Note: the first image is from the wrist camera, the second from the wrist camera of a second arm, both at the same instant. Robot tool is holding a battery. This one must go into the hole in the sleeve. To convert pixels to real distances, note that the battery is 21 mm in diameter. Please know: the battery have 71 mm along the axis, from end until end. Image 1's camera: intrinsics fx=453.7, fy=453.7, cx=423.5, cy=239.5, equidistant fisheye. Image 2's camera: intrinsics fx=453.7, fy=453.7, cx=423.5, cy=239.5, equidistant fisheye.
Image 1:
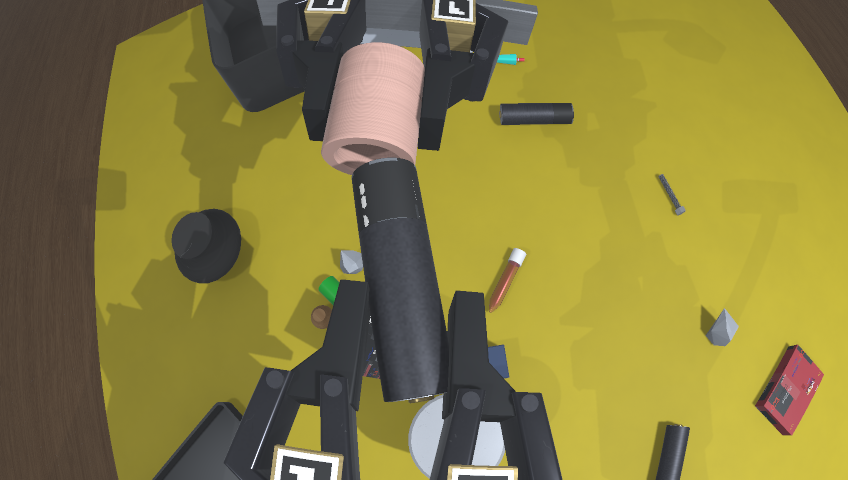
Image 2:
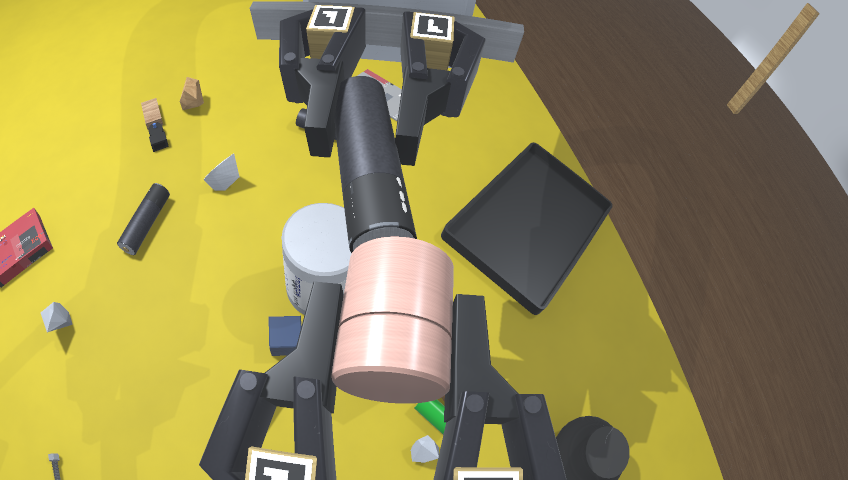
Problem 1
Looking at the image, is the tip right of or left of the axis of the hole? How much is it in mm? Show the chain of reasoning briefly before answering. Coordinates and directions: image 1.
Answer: Tip at (383, 173), hole at (367, 160)
Gap along the axis ≈ 5.3 mm
Pushed straight in, it lands at (385, 158)
Its miss has a component of 17.7 px right
Scale that way ≈ 3.04 px/mm
Offset = 17.7 / 3.04 = 5.8 mm
So: right, 5.8 mm

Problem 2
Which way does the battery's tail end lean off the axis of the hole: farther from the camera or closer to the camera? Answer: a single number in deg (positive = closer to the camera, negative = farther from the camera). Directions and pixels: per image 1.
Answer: 5

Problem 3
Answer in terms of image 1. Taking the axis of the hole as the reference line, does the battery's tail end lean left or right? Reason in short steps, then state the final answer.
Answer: Tip at (383, 173)
50 mm back along its center line: (409, 328)
If it were straight, that would be at (364, 330)
The difference has a component of 43.0 px right
At about 3.44 px/mm, that's 43.0 / 3.44 = 12.5 mm
Its tail end leans asin(12.5 / 50) = 14° that way, so its tip points left
So: right

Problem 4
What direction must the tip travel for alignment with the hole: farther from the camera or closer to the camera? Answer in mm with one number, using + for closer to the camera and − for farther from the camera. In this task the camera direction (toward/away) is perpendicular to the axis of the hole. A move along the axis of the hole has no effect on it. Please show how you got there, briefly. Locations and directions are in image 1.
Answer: Image 1: tip at (383, 173), hole at (367, 160)
Image 2: tip at (383, 245), hole at (401, 266)
Let g be the gap along the axis, d the offset away from image 1's camera, and s the offset to the right in image 1
s ≈ 5.8 mm
In image 1 it looks 3.4 mm out along the axis: 0.91 g + 0.43 d - 0.01 s = 3.4
In image 2 it looks 5.9 mm out along the axis: 0.85 g - 0.52 d - 0.06 s = 5.9
Solving: g = 5.3 mm, d = -3.3 mm
So: -3.3

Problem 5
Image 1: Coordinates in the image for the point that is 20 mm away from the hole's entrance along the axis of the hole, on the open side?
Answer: (359, 217)

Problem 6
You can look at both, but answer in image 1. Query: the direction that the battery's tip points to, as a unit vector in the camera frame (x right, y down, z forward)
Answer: [-0.17, -0.93, 0.31]

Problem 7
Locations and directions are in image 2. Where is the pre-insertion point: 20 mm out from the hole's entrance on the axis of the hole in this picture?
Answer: (406, 214)

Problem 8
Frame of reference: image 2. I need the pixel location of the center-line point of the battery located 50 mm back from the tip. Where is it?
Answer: (364, 130)

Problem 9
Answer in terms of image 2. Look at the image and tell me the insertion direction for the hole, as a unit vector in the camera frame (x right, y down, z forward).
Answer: [-0.06, 0.82, -0.58]

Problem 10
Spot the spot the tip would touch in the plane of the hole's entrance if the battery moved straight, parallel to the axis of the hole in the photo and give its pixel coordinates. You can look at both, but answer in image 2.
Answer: (381, 259)
